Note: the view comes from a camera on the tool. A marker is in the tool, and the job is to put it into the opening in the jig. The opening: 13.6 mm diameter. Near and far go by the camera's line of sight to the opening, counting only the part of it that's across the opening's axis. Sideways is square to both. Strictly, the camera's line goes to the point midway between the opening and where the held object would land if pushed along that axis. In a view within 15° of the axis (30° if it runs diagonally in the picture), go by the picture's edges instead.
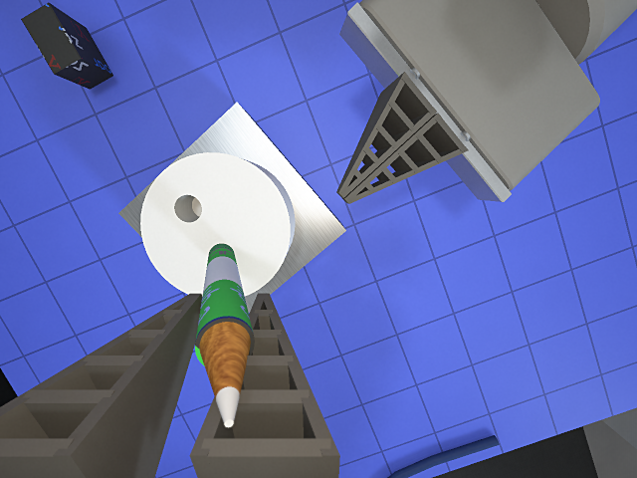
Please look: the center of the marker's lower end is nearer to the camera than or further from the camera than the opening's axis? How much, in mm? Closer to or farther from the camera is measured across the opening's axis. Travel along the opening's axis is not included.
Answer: 6.3 mm nearer
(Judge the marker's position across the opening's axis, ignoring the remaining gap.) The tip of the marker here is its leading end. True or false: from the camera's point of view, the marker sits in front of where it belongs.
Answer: True
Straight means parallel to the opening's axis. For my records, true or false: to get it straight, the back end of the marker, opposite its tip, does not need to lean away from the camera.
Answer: False
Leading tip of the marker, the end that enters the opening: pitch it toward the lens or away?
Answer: Toward the lens
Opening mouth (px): (188, 208)
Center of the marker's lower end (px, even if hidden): (221, 255)
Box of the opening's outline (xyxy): [174, 194, 201, 222]
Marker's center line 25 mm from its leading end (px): (222, 267)
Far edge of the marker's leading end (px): (211, 259)
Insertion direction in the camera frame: [0.00, -0.16, 0.99]
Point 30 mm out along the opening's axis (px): (158, 214)
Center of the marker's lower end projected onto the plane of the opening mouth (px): (223, 254)
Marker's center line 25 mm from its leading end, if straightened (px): (204, 268)
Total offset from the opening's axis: 27.9 mm
